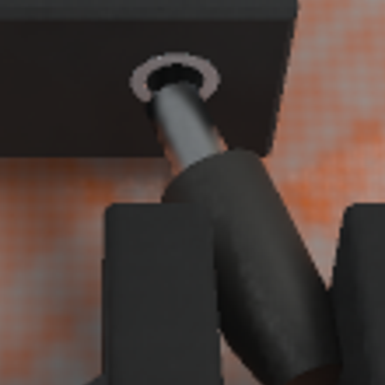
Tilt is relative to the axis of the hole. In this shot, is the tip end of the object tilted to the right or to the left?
It's tilted to the left.

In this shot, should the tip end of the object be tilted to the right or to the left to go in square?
It should be tilted to the right.

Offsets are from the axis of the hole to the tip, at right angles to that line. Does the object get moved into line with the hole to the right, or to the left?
right

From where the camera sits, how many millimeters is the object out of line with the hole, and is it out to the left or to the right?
0.7 mm, to the left

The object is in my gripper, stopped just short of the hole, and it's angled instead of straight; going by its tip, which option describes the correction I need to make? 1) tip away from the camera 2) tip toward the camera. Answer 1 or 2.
1
